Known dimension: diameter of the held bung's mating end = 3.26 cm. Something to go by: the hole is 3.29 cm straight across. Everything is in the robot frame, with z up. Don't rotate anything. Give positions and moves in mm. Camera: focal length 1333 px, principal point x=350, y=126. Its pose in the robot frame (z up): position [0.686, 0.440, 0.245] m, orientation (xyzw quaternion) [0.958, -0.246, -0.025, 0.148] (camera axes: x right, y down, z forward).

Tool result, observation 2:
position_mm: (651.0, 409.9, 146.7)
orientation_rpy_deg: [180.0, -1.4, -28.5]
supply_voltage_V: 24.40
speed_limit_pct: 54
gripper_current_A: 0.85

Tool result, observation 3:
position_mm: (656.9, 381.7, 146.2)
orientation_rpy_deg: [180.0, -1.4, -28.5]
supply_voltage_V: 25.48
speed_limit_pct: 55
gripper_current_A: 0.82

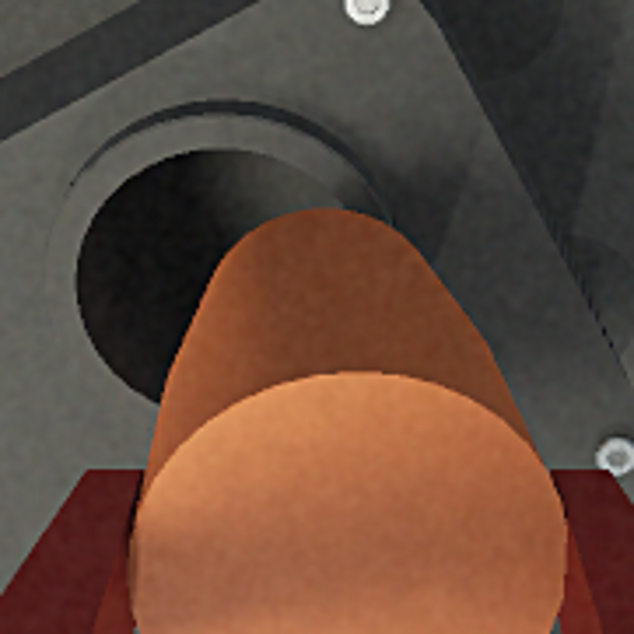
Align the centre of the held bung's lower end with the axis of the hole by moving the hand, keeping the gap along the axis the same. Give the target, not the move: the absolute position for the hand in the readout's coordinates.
(648.6, 389.3, 146.2)
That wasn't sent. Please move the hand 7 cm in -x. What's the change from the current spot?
(-70.0, 0.0, 0.0)
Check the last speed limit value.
55%
